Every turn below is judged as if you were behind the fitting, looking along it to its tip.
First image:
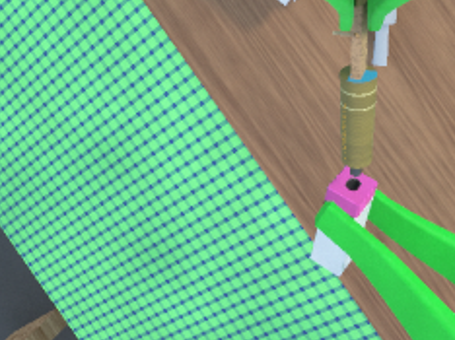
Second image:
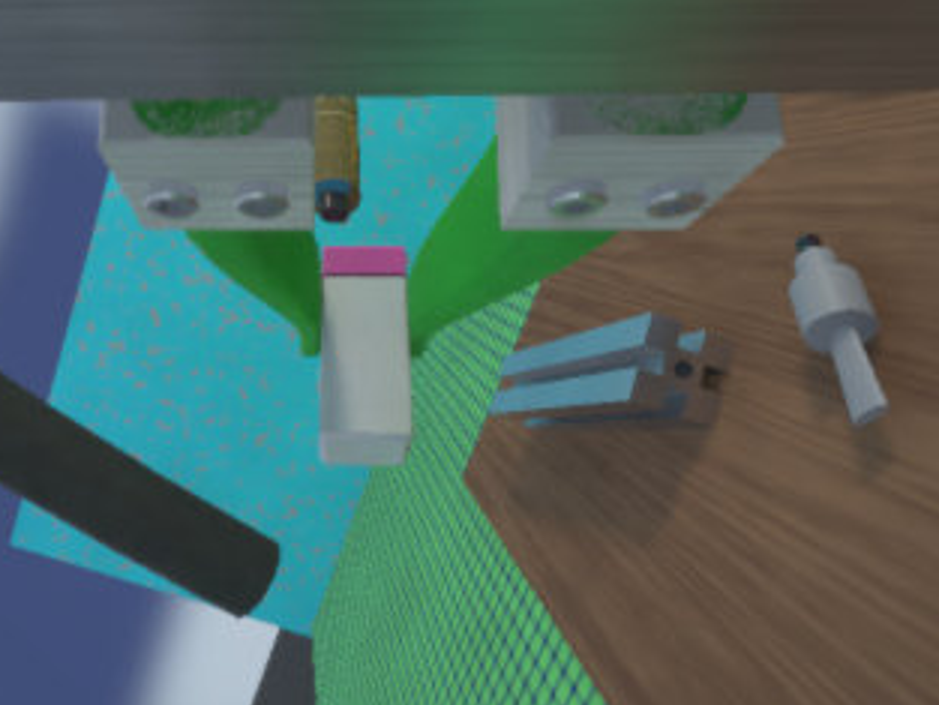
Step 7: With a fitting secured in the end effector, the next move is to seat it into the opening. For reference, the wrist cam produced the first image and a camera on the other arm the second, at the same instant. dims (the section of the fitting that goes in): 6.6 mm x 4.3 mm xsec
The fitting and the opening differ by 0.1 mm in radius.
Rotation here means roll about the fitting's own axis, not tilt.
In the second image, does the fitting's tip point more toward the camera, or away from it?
toward

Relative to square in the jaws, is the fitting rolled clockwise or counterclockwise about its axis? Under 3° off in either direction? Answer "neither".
clockwise
